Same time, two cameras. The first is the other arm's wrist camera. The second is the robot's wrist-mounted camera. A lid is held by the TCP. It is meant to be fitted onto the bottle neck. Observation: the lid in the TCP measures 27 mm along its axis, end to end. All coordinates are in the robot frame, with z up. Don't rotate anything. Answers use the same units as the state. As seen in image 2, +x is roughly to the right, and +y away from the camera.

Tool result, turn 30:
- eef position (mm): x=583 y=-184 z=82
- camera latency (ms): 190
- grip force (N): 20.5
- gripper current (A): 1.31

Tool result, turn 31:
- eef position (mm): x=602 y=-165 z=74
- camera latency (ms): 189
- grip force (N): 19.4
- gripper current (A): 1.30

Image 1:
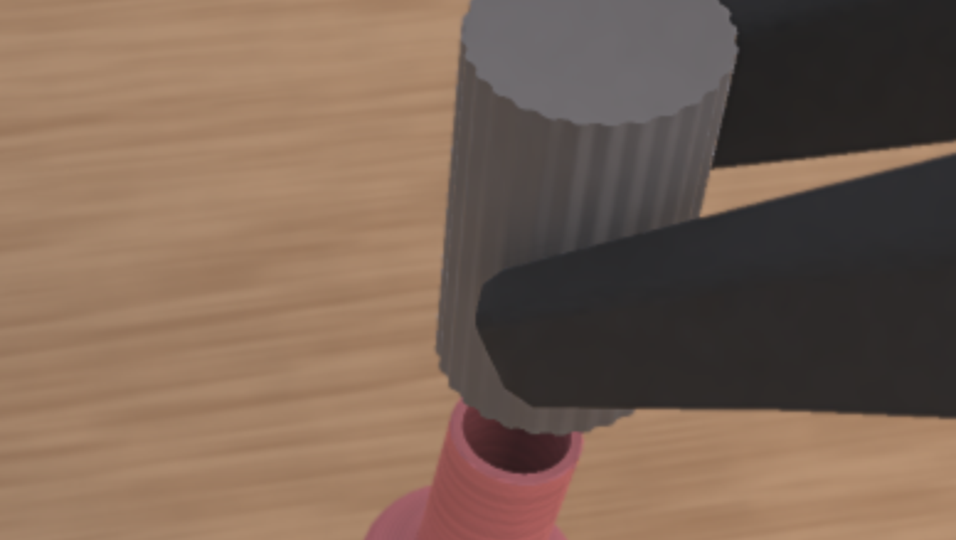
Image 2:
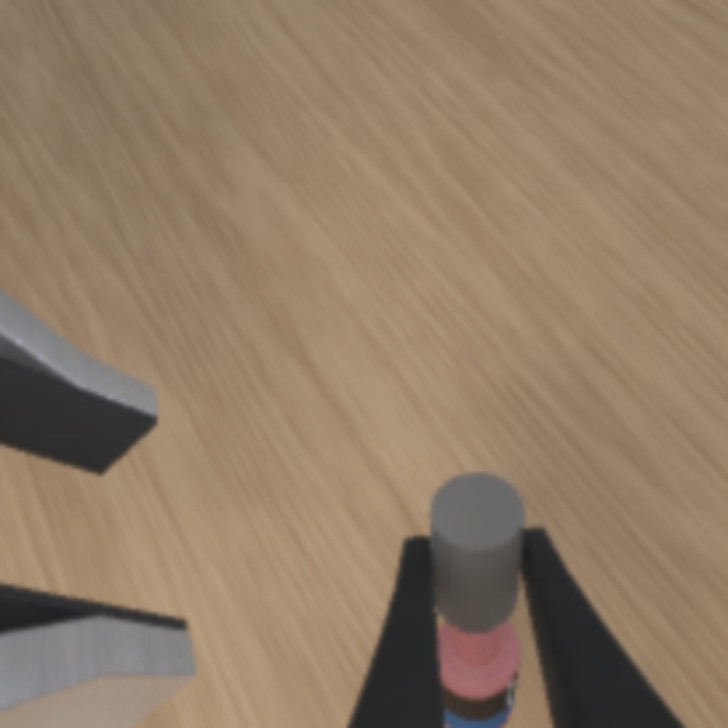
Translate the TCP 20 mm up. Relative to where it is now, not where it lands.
x=0 y=0 z=20

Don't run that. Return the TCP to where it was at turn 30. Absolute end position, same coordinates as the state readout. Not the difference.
x=583 y=-184 z=82
